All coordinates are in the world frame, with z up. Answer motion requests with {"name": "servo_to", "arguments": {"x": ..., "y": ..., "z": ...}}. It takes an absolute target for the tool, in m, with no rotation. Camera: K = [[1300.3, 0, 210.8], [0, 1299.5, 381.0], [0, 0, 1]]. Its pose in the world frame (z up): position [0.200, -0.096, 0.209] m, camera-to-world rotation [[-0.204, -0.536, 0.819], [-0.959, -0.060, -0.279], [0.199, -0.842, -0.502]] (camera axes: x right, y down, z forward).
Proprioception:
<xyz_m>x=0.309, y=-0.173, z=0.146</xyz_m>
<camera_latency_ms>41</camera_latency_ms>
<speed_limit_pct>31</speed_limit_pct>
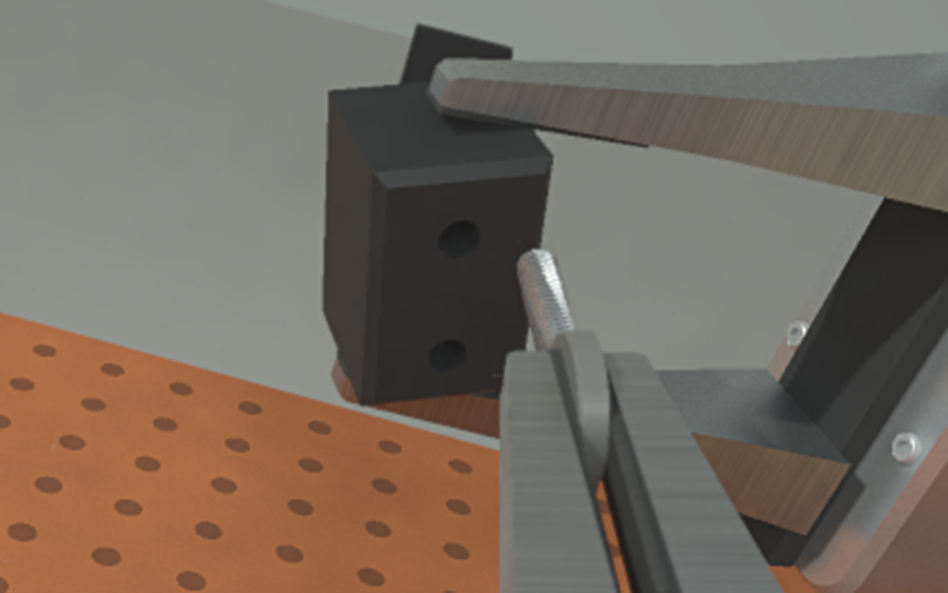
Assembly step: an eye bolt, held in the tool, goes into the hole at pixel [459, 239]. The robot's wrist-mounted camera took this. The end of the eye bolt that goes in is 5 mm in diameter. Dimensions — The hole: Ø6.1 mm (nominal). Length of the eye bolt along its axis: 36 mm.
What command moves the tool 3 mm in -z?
{"name": "servo_to", "arguments": {"x": 0.309, "y": -0.173, "z": 0.143}}
